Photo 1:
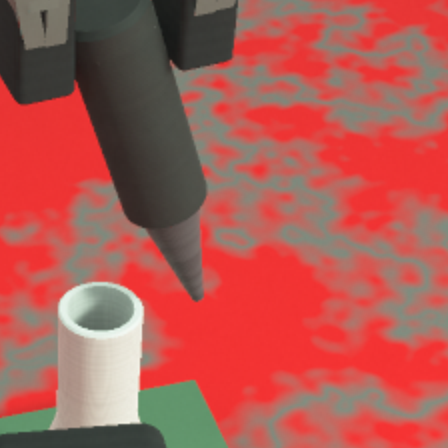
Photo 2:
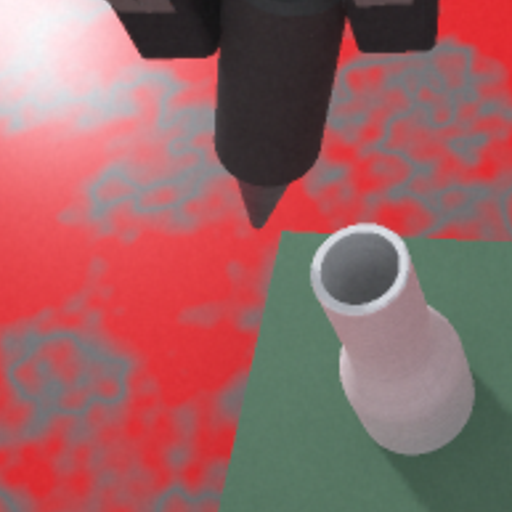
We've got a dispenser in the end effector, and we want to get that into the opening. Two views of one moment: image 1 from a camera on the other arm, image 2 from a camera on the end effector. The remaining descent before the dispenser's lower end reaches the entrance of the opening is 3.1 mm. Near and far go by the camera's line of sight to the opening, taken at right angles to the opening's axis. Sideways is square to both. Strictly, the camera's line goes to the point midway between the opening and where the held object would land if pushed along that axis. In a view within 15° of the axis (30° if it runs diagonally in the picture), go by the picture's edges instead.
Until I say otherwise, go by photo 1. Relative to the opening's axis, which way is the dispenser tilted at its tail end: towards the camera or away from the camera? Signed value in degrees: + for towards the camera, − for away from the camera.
+8

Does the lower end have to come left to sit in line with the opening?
Yes

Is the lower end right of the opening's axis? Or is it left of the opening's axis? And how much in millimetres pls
Right, 16.6 mm
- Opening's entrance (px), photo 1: (100,308)
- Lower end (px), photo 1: (197,296)
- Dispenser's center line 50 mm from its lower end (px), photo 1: (124,76)
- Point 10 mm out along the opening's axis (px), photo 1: (101,264)
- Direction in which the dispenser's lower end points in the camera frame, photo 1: [0.32, 0.59, 0.74]
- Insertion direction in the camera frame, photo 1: [0.03, 0.69, 0.72]
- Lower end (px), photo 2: (257,222)
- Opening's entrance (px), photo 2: (360,267)
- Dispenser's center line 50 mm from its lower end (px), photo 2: (281,31)
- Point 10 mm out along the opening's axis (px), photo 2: (346,237)
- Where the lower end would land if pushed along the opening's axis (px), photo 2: (263,231)
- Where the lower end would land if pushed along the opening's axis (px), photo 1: (196,310)
